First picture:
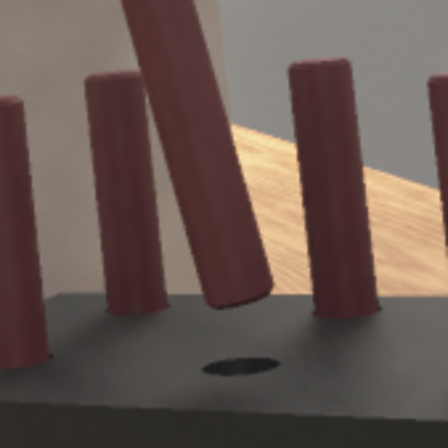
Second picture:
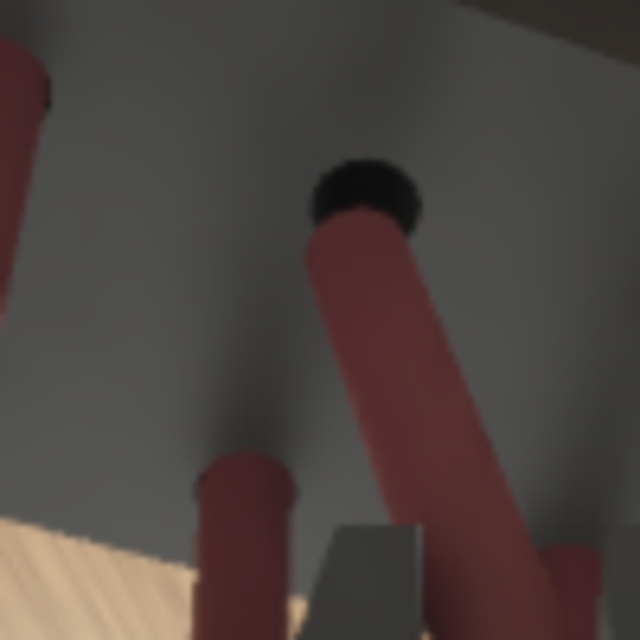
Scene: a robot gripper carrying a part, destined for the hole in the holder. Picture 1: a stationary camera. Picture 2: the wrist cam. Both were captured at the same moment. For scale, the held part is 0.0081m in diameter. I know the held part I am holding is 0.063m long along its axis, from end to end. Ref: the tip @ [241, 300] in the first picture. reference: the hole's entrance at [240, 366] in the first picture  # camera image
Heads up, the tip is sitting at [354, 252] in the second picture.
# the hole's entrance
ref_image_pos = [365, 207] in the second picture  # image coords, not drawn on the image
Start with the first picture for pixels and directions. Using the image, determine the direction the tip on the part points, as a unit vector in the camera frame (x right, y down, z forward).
[0.27, 0.96, -0.08]
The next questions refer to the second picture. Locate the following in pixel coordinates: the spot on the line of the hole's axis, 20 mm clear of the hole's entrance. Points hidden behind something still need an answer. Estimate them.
[370, 344]
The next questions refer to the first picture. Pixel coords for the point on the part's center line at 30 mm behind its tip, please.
[169, 43]
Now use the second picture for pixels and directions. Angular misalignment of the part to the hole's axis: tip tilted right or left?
Left
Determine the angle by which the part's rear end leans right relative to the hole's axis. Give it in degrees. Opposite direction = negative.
10
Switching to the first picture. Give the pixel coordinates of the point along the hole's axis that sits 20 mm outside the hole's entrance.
[221, 188]
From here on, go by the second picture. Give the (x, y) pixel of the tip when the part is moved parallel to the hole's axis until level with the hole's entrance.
[353, 204]
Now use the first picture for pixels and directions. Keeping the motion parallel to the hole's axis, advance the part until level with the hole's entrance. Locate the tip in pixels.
[249, 366]
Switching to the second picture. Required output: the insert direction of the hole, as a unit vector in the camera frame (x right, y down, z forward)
[-0.07, -0.61, 0.79]
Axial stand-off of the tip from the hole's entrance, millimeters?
7.5 mm
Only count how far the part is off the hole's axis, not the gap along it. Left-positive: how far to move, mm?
-1.0 mm
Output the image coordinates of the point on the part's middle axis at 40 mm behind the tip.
[467, 552]
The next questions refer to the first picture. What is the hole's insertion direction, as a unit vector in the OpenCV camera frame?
[0.10, 0.99, -0.07]
